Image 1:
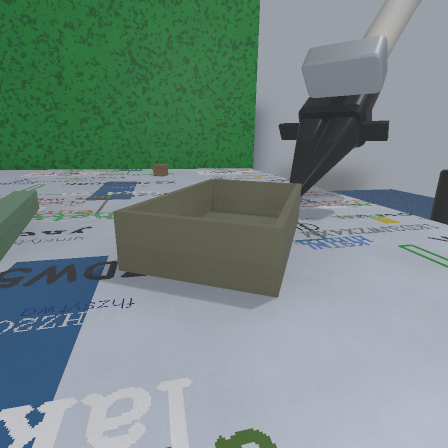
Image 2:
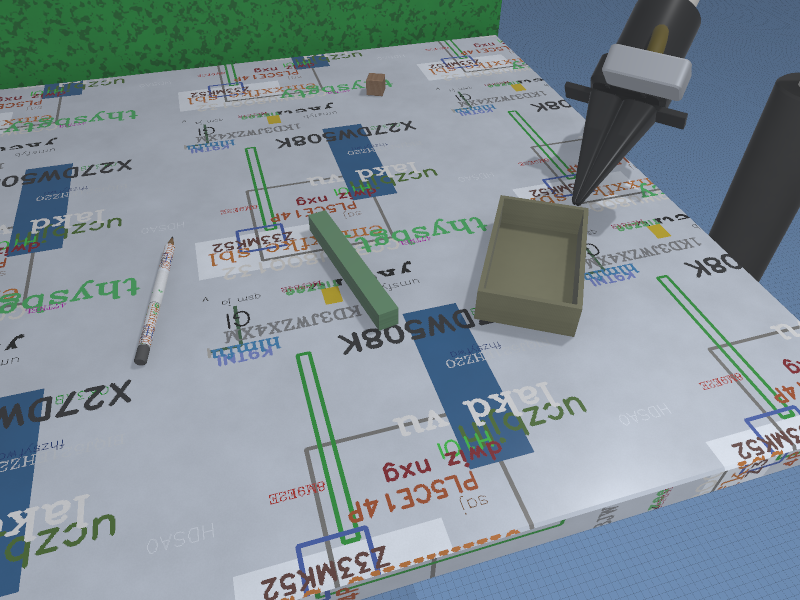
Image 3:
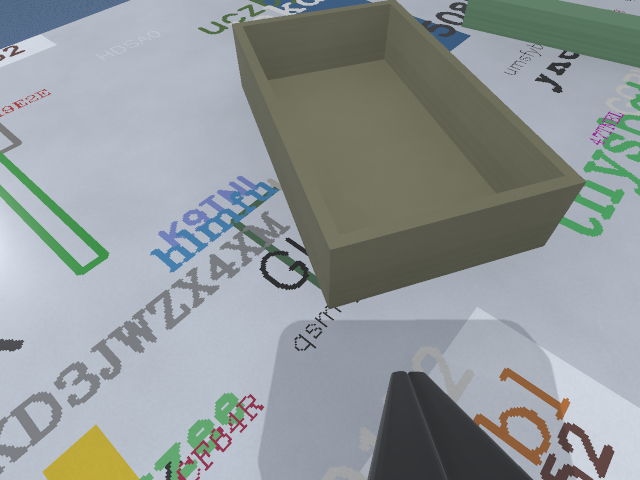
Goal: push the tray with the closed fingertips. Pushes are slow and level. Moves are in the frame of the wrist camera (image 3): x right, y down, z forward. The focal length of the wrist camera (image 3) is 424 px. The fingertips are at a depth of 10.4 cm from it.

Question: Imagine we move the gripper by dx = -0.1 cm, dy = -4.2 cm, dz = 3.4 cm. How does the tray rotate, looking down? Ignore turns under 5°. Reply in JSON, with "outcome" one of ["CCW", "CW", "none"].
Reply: {"outcome": "none"}

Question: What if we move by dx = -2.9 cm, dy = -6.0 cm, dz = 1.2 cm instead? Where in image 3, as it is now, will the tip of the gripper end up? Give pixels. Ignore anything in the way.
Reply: [290, 146]
